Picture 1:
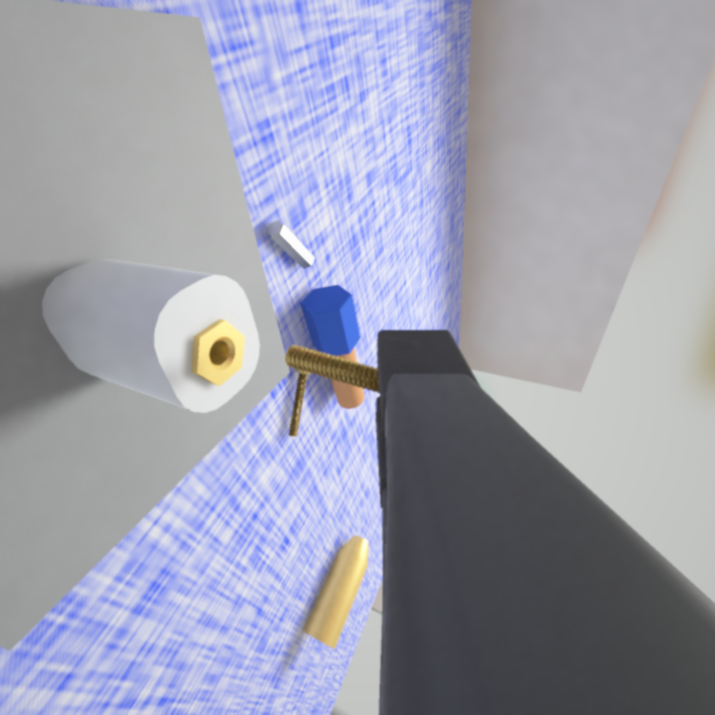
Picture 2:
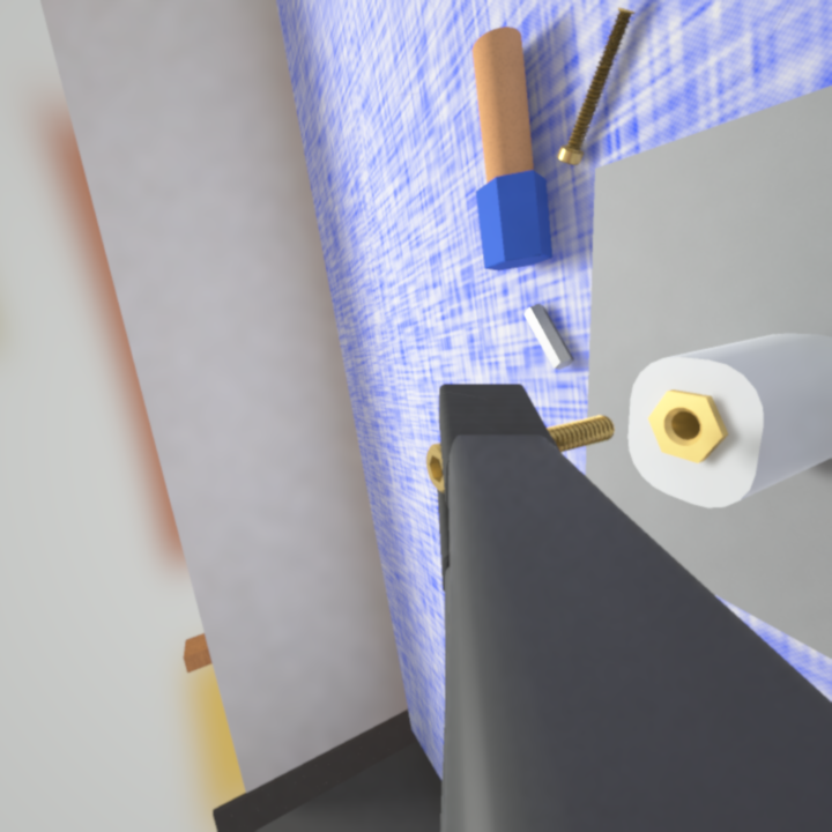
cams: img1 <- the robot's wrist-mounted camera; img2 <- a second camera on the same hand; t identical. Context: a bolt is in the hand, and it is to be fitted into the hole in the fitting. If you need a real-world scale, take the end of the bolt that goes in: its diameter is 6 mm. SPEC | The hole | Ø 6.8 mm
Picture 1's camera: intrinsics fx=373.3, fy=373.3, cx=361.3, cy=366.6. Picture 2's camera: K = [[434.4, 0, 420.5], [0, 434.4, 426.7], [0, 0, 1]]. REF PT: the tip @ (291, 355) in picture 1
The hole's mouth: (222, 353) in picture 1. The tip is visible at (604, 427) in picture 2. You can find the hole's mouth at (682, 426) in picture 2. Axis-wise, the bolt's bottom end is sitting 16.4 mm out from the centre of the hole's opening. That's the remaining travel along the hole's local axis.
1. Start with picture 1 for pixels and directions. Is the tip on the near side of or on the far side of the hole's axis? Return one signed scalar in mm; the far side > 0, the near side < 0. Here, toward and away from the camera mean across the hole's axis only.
6.4
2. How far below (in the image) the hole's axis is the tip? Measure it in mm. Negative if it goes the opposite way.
-3.8
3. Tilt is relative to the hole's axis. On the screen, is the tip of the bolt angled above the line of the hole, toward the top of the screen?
Yes
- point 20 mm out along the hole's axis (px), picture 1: (284, 369)
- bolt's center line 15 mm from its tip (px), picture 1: (341, 369)
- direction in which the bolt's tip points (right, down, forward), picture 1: [-0.89, -0.24, 0.39]
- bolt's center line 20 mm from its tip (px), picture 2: (535, 444)
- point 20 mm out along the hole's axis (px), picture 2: (620, 446)
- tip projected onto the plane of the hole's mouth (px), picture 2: (653, 413)
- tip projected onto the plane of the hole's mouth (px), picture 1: (243, 344)
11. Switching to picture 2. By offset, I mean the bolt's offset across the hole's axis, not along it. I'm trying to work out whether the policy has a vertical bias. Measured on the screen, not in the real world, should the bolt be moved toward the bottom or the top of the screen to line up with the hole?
Bottom
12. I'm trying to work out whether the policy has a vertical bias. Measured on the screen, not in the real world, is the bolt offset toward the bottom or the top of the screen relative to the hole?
Top
